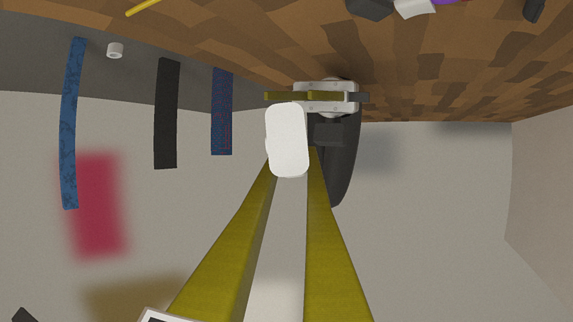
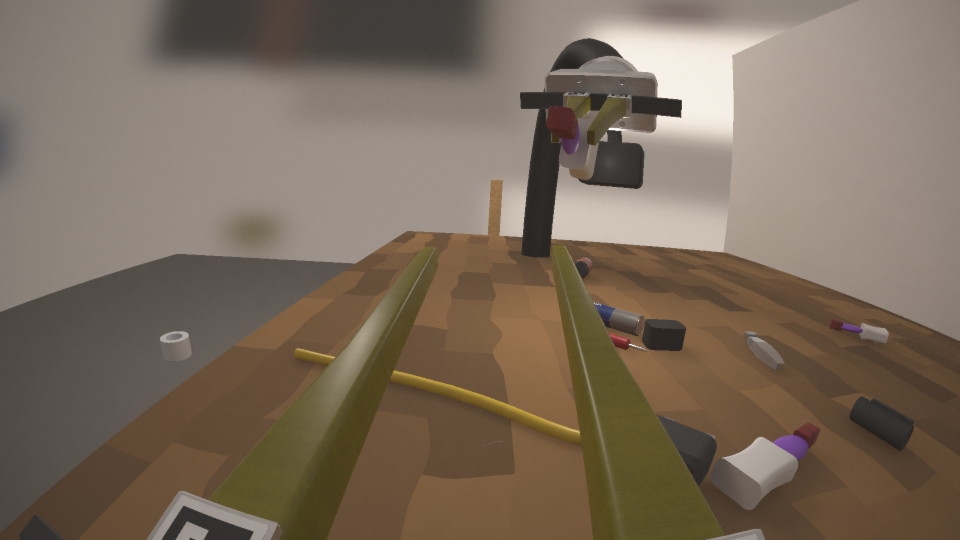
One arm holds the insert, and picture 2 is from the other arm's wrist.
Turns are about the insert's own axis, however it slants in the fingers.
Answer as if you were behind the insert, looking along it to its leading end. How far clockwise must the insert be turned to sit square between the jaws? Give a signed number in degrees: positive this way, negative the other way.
6
